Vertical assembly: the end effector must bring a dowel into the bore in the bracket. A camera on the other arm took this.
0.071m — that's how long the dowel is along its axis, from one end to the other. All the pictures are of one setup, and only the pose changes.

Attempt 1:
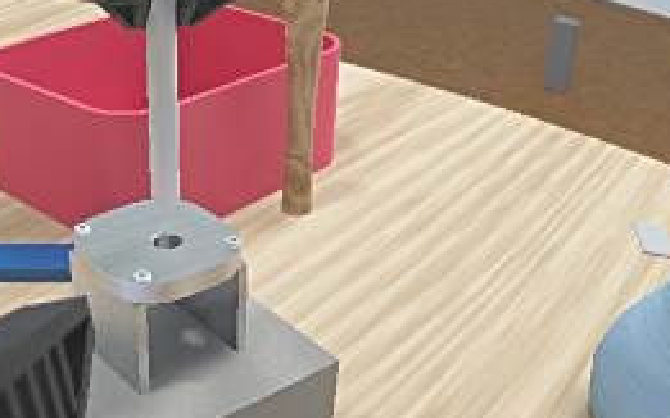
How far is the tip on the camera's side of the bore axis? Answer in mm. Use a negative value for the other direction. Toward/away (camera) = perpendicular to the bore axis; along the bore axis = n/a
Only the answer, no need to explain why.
0.0
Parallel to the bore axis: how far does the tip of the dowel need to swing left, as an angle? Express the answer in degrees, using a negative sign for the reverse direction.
0
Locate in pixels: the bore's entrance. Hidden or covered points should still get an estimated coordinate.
(166, 240)

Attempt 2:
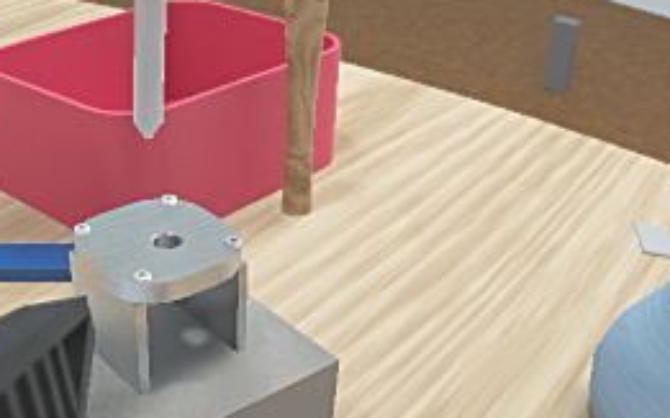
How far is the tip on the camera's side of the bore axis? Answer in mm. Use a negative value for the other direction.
0.1
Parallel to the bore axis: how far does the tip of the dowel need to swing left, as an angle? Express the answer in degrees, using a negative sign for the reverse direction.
-3
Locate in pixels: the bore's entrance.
(166, 240)

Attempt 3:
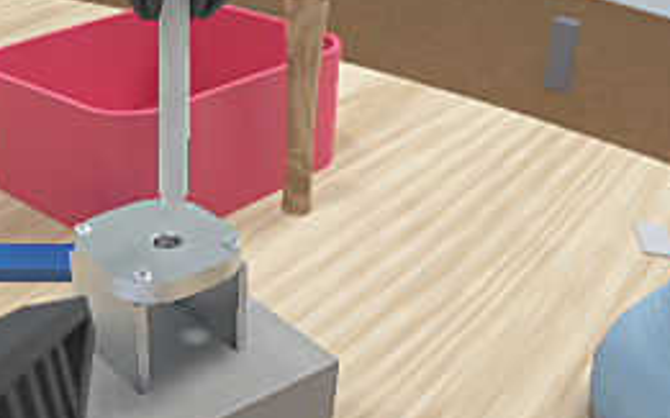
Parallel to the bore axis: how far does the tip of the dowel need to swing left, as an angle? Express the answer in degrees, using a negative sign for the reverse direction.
-1
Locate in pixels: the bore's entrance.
(166, 240)

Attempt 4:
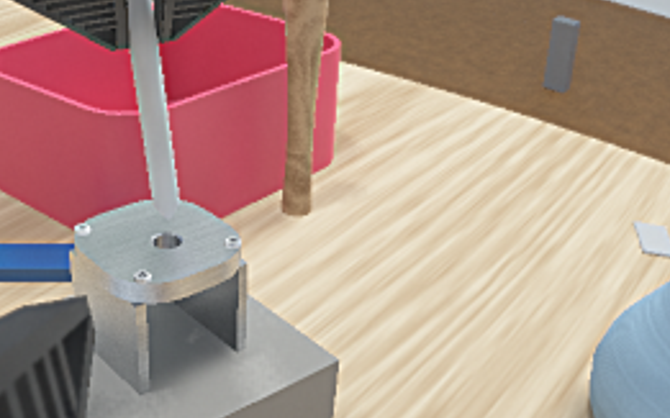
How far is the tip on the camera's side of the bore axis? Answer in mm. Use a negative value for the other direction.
-9.2
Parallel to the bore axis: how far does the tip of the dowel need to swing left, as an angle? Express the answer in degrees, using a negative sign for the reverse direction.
6
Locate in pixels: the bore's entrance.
(166, 240)

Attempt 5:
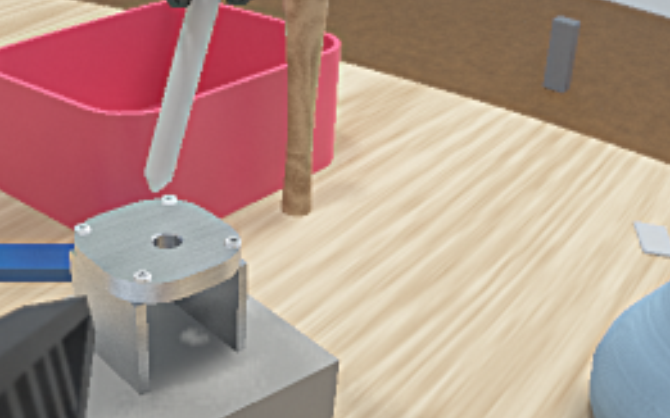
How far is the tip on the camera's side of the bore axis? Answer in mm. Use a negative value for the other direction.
0.5
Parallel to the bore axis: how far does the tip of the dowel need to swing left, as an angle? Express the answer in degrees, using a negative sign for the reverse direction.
-15
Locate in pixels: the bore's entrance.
(166, 240)

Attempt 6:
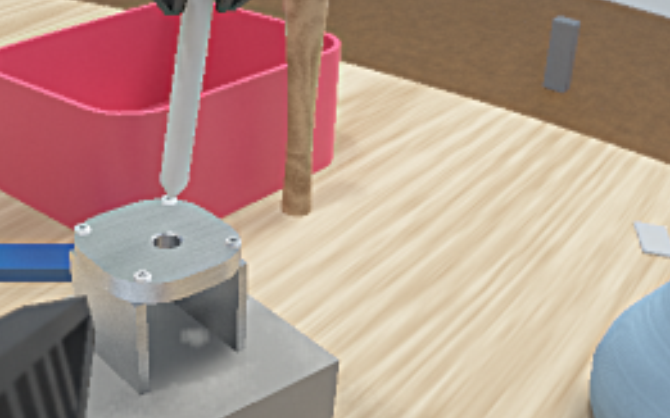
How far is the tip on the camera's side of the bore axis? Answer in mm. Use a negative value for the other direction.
-3.3
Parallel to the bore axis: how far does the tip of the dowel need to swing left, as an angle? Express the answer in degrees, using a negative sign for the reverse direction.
-8
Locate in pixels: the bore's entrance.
(166, 240)

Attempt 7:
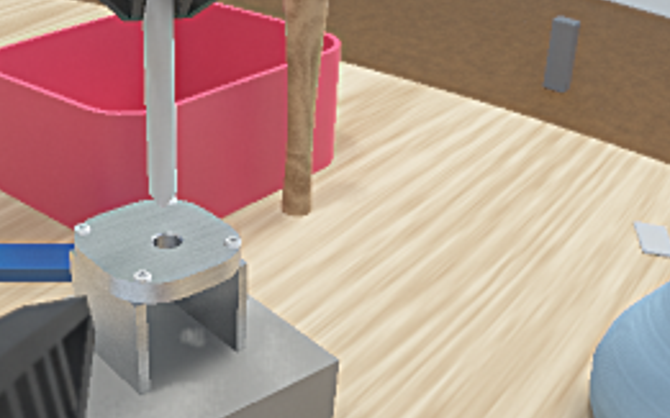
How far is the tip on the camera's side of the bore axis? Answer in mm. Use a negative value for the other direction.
1.5
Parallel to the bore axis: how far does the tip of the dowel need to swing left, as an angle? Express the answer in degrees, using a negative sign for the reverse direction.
0
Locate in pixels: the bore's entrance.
(166, 240)

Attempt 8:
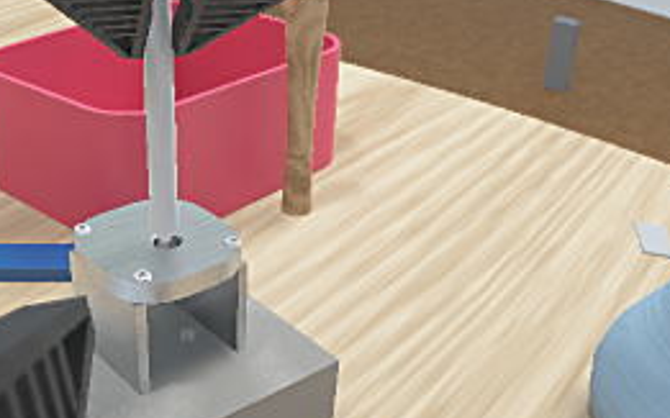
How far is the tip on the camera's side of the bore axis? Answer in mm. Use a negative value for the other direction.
2.1
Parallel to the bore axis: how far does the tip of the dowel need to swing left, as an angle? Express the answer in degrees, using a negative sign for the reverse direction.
1
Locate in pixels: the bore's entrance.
(166, 240)
